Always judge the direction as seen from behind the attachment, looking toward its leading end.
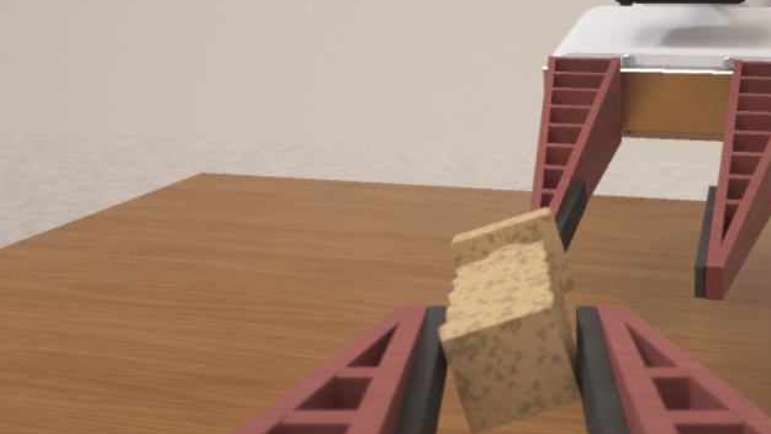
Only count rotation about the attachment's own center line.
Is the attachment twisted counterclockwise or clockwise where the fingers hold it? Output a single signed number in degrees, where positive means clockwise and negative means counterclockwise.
-18
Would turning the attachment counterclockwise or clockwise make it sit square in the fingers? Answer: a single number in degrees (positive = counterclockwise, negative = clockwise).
-18
